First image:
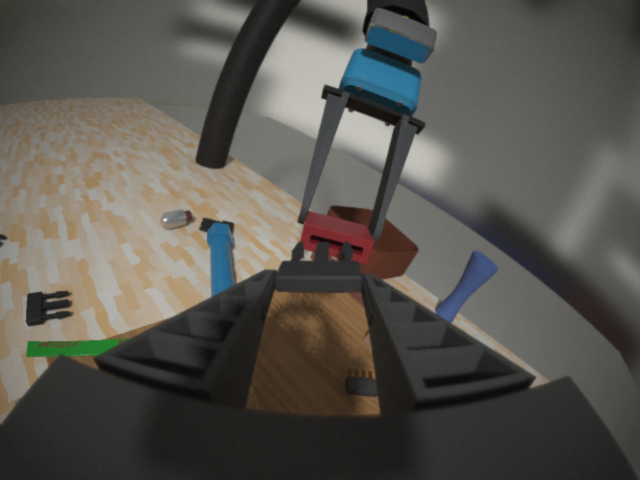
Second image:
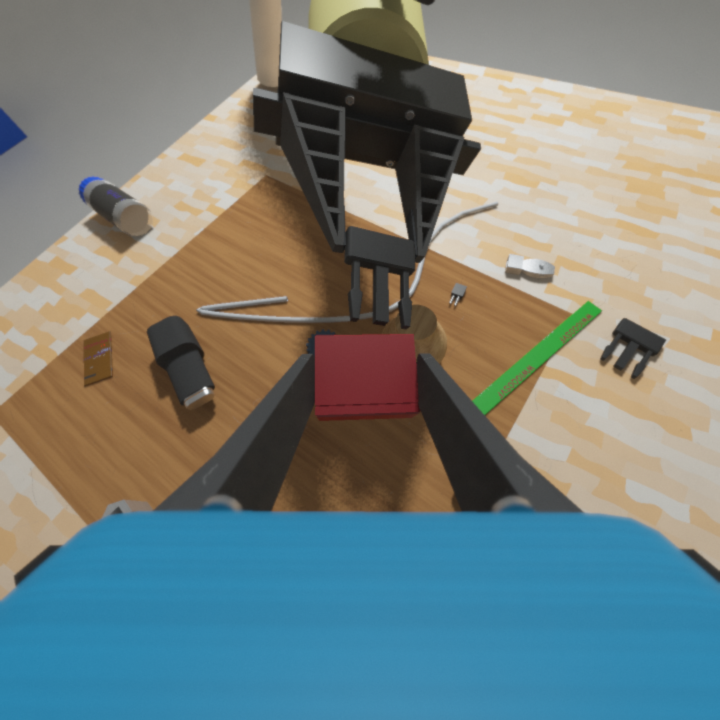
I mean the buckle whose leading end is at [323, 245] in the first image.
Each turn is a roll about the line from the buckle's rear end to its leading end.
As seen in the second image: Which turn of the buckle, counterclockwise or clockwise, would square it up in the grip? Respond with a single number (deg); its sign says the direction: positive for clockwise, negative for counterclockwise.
-3.9
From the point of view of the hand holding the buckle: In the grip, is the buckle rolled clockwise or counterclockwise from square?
Counterclockwise
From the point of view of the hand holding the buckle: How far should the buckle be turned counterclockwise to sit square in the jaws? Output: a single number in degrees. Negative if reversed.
-3.9
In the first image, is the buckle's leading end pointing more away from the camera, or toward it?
Away
